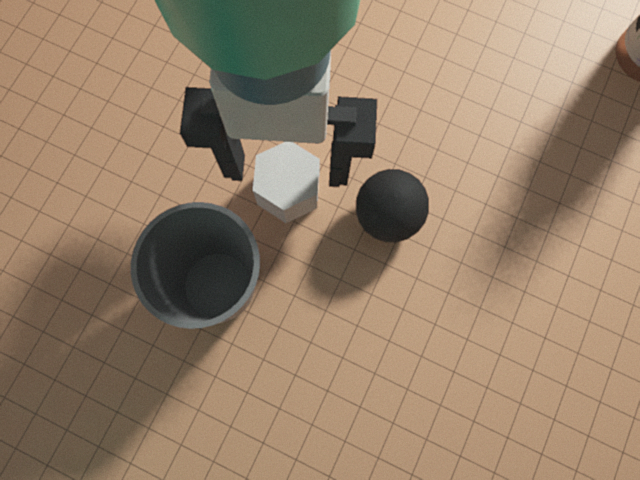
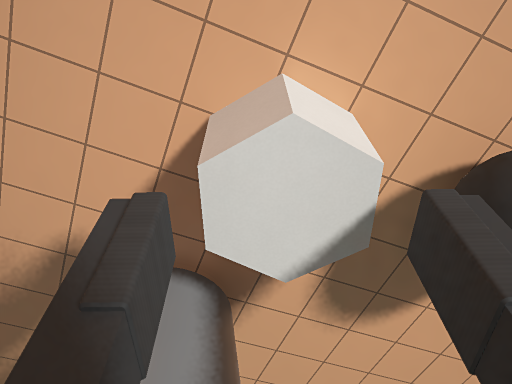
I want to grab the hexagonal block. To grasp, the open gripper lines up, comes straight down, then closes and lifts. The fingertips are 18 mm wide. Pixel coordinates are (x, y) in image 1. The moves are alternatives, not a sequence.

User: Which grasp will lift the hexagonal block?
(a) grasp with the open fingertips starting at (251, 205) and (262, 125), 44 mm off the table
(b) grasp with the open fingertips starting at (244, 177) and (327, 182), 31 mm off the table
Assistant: (b)

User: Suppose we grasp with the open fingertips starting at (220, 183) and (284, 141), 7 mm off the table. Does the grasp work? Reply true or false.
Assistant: false

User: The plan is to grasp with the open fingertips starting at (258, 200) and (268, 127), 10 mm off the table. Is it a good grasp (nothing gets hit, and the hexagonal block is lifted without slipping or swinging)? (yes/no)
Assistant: no

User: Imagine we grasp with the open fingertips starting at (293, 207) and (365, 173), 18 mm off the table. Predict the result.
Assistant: A finger hits the ball on the way in.

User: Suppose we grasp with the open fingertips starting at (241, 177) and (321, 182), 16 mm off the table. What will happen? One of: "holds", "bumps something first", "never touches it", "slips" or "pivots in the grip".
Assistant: holds

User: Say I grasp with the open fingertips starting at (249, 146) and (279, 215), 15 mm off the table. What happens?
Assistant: A finger hits the hexagonal block on the way in.
